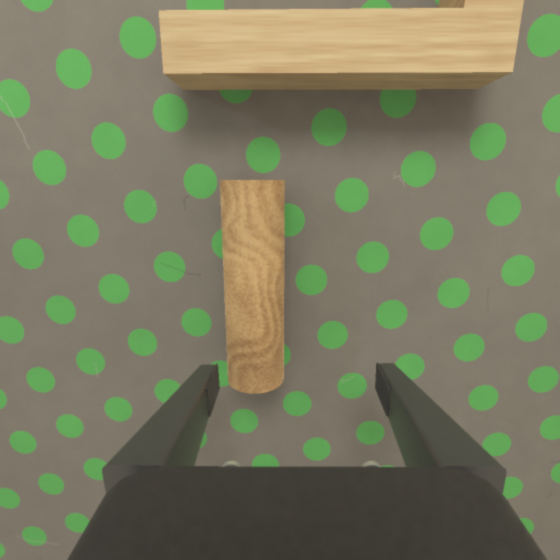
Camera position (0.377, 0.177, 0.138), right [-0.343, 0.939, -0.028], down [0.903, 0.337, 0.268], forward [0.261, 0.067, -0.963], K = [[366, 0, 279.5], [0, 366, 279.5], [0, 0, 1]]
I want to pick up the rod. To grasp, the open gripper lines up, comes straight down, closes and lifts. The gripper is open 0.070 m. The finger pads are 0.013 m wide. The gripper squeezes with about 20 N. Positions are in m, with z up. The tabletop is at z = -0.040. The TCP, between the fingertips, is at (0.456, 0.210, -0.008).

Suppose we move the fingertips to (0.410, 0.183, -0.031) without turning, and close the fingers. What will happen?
It's held firmly, and lifts cleanly.

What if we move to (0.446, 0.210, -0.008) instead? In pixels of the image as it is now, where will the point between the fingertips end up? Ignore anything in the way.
(304, 356)

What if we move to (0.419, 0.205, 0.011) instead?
(319, 315)
